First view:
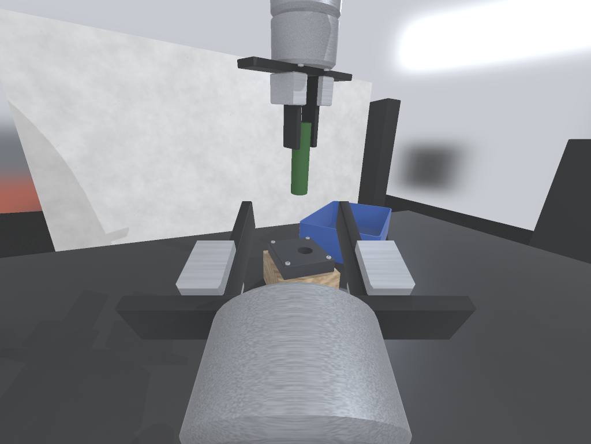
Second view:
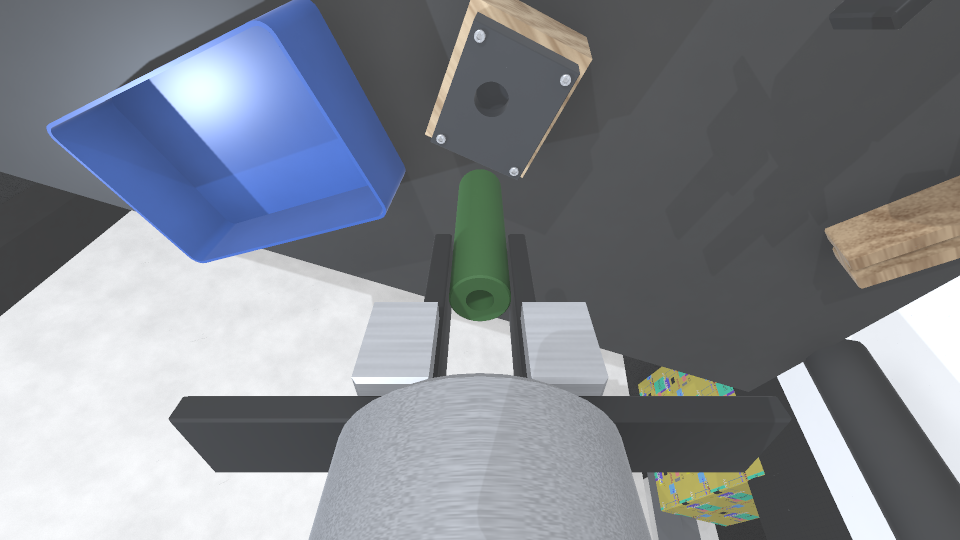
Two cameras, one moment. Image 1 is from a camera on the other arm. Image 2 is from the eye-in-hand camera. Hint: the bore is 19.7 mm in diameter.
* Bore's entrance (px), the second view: [491, 99]
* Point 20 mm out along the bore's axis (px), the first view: [305, 235]
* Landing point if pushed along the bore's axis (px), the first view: [296, 247]
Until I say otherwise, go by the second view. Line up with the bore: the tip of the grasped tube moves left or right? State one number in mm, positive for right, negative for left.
-4.1
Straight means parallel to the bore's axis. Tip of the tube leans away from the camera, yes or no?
Yes
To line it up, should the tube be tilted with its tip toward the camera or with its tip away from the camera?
Tilt it 8° with its tip toward the camera.
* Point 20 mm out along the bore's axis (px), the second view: [487, 115]
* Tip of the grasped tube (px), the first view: [299, 192]
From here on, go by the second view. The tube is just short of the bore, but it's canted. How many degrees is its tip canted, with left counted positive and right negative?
+5°
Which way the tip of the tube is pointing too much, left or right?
It points too much to the left.
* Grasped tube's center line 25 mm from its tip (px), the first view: [299, 171]
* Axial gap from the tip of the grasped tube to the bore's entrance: 70.2 mm
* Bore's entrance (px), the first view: [305, 250]
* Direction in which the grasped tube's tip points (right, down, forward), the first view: [-0.03, 0.89, 0.46]
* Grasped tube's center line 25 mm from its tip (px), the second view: [480, 217]
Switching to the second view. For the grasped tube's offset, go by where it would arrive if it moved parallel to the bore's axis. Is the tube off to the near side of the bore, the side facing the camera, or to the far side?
far
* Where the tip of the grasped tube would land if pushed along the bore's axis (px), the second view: [493, 122]
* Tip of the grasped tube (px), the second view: [480, 189]
